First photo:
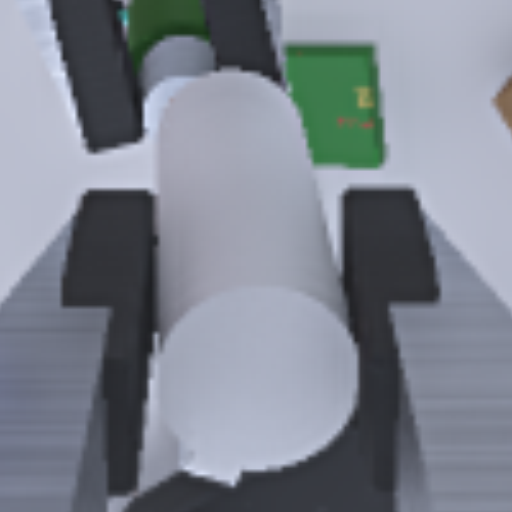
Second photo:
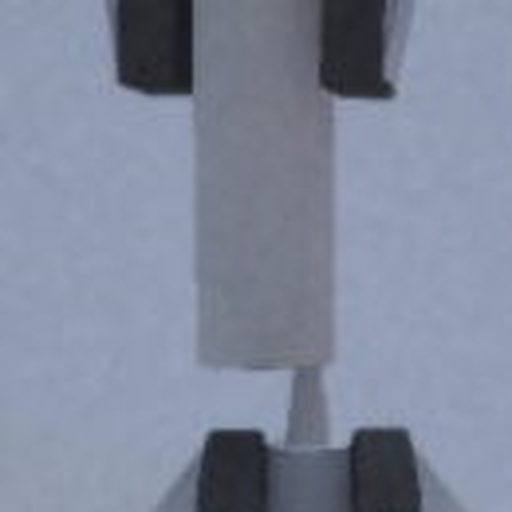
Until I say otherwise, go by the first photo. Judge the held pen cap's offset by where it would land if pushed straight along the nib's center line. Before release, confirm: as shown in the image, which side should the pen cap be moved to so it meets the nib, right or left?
Left
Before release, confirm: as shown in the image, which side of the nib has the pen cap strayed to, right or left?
Right
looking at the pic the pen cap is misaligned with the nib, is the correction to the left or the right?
to the left
